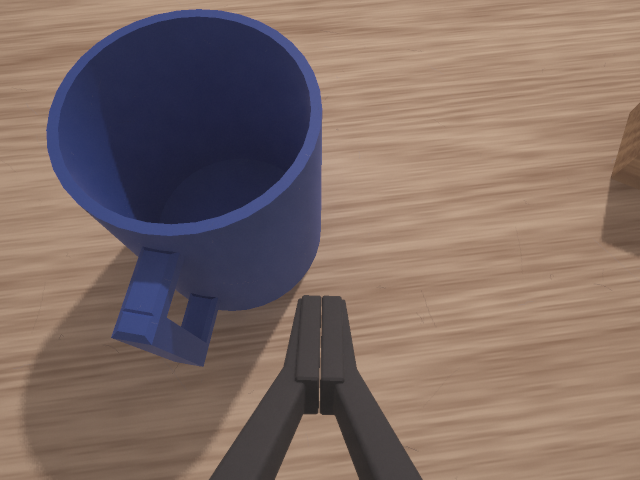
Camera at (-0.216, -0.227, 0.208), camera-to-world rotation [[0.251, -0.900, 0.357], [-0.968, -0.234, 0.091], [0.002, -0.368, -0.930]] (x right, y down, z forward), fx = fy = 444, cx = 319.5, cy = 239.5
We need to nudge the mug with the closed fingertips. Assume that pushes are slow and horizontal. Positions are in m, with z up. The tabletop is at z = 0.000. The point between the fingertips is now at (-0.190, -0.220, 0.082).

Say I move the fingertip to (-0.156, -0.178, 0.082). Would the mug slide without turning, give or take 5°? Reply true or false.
true
